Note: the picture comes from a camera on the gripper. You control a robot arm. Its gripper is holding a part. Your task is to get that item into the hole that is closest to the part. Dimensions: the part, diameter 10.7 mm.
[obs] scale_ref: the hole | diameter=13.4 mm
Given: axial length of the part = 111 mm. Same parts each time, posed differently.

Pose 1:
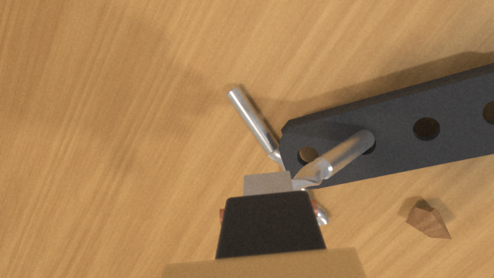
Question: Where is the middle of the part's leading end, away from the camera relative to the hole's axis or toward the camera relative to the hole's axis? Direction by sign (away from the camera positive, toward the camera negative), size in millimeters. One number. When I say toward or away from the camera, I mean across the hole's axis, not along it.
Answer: -5
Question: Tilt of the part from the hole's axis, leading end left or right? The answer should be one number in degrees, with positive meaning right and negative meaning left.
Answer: +20.3
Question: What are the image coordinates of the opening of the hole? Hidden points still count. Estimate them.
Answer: (363, 143)

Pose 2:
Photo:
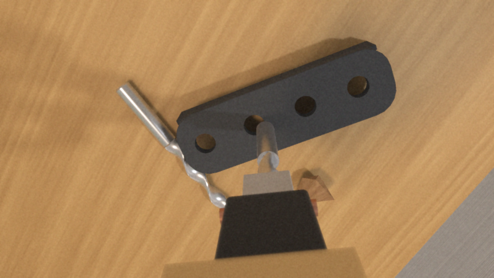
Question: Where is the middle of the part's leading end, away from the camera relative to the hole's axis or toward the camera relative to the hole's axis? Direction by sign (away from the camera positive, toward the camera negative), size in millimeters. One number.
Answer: 0
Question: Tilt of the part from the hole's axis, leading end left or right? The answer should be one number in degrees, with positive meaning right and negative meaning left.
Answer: +0.1
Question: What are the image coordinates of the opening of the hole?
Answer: (254, 125)

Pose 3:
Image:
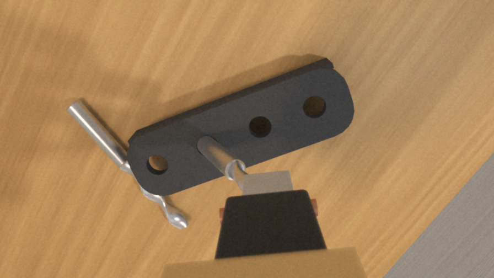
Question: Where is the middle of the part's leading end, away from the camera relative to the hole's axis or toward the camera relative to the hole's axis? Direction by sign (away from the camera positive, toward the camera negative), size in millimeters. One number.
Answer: -2
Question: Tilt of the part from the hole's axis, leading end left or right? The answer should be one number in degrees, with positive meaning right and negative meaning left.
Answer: -20.9
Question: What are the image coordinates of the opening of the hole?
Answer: (207, 146)

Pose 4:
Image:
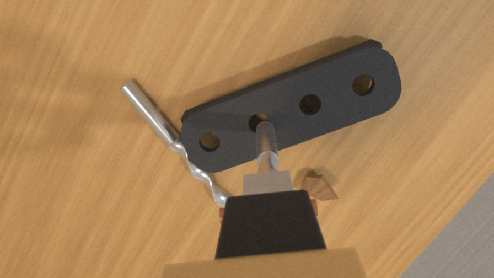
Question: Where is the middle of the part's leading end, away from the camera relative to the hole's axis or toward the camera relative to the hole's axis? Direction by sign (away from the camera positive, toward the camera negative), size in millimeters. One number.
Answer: +1
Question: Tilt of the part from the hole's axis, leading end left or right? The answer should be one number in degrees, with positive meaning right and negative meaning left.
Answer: 0.0
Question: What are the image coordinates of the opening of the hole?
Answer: (259, 123)

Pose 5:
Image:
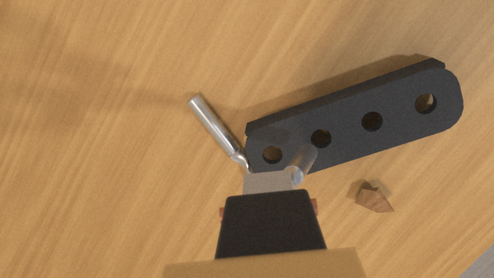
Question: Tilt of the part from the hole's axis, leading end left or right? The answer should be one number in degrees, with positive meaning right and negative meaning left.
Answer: +11.3
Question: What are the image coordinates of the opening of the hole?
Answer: (321, 138)

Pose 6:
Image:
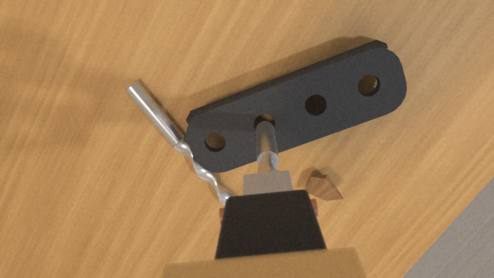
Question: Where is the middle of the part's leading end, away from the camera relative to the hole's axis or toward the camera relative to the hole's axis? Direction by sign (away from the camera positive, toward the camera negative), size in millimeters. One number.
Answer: 0
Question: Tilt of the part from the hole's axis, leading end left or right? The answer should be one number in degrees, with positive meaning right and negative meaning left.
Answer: 0.0
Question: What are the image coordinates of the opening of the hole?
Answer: (264, 124)

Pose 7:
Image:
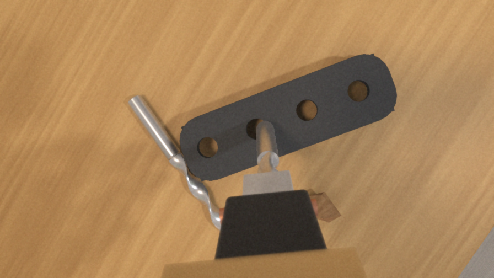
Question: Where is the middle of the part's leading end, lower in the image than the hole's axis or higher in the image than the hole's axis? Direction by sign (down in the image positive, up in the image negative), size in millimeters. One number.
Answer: 0
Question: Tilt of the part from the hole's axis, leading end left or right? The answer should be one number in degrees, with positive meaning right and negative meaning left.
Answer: -3.9
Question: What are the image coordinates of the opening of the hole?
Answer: (256, 129)

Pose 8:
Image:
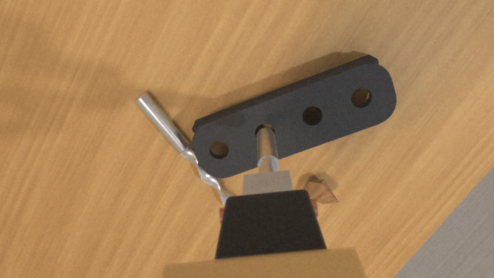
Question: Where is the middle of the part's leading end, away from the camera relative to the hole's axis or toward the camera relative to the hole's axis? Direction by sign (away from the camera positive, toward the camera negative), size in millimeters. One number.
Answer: -8
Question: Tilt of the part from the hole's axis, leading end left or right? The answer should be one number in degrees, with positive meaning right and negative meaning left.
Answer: 0.0
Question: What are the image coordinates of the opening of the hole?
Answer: (264, 133)
